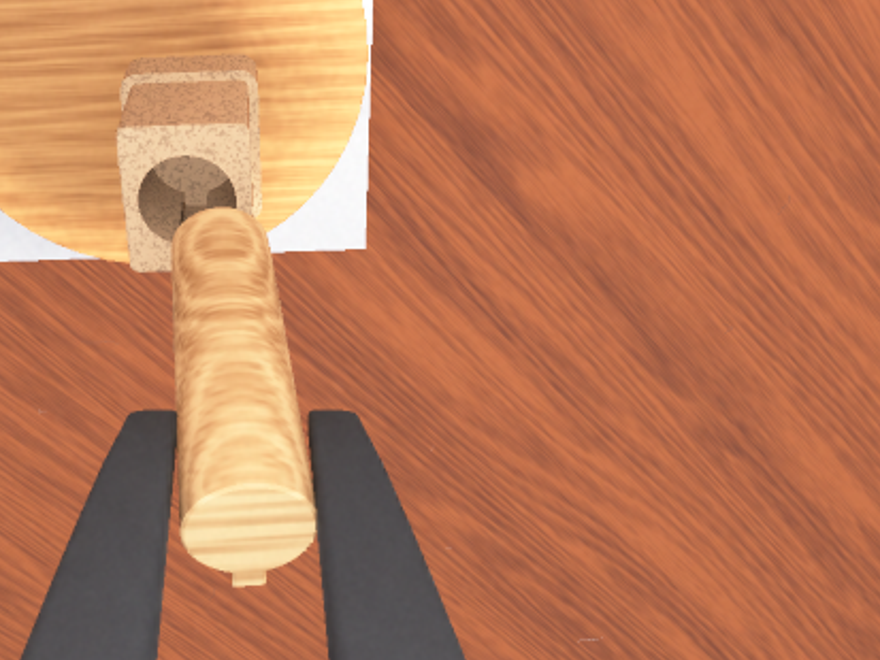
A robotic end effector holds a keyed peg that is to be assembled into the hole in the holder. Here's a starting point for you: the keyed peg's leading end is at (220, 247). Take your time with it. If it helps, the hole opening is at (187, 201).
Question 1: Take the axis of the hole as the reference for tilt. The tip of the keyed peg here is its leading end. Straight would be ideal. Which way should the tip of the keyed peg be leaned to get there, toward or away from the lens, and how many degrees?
Away from the lens, 7°
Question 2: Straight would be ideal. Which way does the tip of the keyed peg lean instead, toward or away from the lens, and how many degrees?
Toward the lens, 7°
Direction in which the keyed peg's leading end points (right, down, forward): [-0.08, -0.60, 0.80]
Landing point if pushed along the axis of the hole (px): (220, 232)
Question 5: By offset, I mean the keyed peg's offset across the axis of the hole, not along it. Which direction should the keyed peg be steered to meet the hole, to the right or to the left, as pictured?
It should be steered to the left.
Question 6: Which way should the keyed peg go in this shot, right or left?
It should go left.
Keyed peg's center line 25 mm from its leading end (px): (229, 333)
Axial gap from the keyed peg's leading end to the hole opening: 6.0 mm
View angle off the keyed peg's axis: 35°
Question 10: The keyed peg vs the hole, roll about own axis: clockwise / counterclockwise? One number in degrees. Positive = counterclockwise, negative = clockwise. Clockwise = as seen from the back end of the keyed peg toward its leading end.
-2
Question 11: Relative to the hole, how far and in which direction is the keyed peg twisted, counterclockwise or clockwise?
It's twisted 2° clockwise.
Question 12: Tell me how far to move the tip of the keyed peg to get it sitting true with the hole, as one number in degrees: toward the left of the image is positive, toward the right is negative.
-5°
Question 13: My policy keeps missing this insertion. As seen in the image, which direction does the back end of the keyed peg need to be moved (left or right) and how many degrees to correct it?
Left, 5 degrees
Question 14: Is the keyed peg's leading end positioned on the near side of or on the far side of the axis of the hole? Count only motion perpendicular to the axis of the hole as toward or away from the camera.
Far side
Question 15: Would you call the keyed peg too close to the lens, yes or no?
No
